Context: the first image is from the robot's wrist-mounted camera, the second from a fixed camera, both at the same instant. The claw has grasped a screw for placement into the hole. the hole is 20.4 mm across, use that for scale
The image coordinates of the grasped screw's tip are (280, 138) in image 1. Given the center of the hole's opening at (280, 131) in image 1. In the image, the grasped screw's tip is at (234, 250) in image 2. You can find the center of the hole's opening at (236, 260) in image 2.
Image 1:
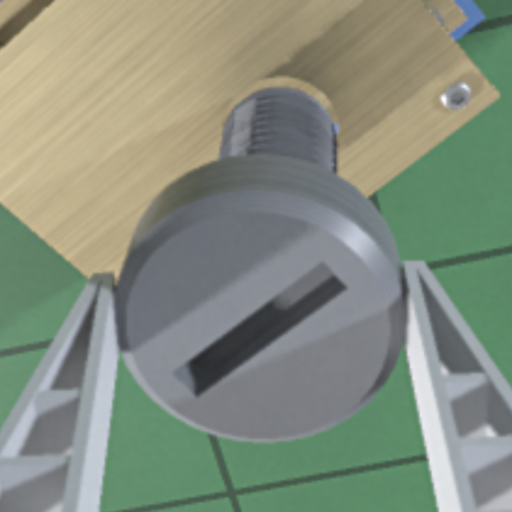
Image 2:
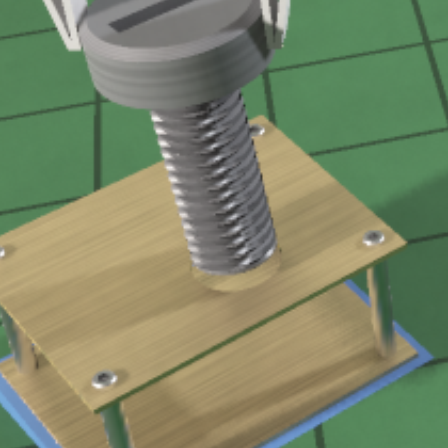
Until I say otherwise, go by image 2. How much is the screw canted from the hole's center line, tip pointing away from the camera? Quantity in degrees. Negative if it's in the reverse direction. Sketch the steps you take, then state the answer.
If it were straight, the screw would be seen about 48° from end-on
It's seen about 54° from end-on
Its back end leans 54 - 48 = 6° away from the camera, so its tip points toward the camera
Answer: -6

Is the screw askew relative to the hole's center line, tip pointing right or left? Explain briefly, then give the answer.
Tip at (234, 250)
50 mm back along its center line: (186, 65)
If it were straight, that would be at (202, 74)
The difference has a component of 13.7 px left
At about 4.93 px/mm, that's 13.7 / 4.93 = 2.8 mm
Its back end leans asin(2.8 / 50) = 3° that way, so its tip points right
Answer: Right
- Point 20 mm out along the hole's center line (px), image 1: (284, 186)
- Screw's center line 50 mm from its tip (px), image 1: (264, 276)
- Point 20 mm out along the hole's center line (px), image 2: (224, 193)
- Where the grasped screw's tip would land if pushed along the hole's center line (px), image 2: (236, 259)
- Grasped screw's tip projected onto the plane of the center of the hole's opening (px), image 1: (280, 130)

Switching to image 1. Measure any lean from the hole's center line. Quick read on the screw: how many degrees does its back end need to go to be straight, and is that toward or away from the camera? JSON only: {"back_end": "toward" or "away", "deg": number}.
{"back_end": "away", "deg": 4}

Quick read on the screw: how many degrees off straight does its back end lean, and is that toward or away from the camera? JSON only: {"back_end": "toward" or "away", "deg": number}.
{"back_end": "toward", "deg": 4}
